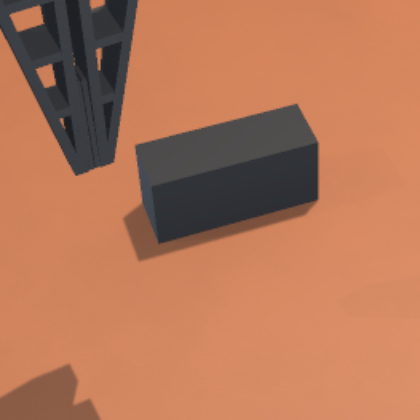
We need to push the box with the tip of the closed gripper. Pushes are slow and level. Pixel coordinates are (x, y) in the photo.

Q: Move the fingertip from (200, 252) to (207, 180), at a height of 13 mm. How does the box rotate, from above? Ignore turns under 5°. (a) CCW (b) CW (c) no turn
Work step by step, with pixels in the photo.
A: In the photo, it goes mostly up.
The center of mass is at (228, 172). Projected to the push's height, it's at (229, 177).
The push's line passes left of the center of mass.
Pushing up, left of the center of mass, turns it clockwise.
Answer: b
